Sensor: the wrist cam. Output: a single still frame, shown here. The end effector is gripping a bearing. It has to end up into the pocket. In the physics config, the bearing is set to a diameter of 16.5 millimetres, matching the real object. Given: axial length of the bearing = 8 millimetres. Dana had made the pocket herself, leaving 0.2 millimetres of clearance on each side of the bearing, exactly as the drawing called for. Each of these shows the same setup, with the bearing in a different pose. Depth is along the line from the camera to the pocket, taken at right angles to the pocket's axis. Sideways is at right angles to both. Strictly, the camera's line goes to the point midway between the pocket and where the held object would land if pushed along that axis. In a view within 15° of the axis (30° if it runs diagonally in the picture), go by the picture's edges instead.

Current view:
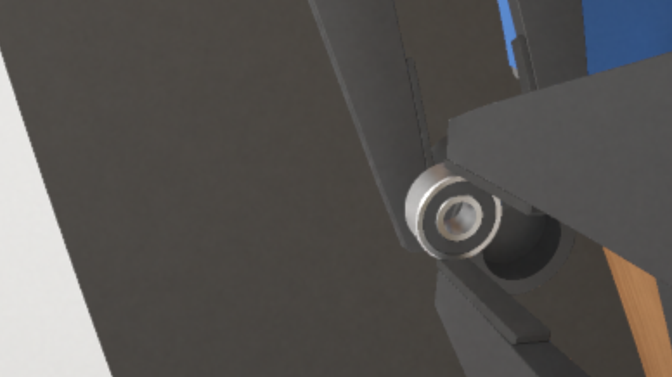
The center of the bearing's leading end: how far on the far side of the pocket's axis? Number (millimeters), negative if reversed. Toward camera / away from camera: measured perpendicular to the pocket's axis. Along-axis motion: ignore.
-18.5

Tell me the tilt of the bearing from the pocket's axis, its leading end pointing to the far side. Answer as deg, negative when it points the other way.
2
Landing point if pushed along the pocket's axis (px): x=445, y=202

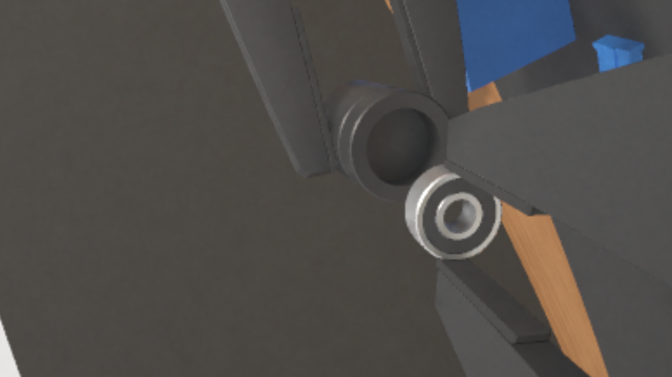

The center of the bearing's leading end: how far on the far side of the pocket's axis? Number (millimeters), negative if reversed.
4.1

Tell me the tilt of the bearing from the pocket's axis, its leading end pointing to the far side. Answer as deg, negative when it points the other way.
4
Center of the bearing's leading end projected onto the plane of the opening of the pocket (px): x=405, y=183

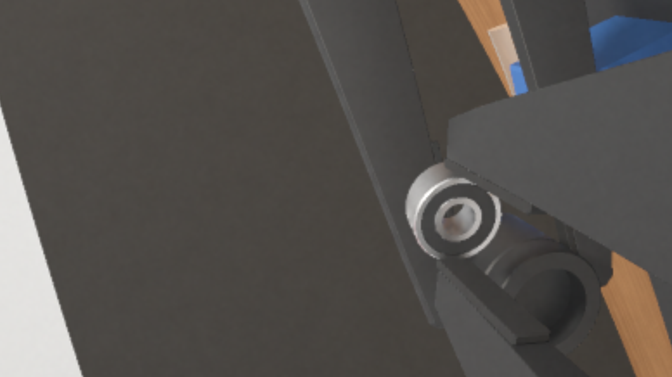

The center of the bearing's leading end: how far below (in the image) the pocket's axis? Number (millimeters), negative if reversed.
-23.5

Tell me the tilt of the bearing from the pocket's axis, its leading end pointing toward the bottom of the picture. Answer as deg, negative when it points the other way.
-11
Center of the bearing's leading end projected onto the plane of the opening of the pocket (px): x=446, y=200
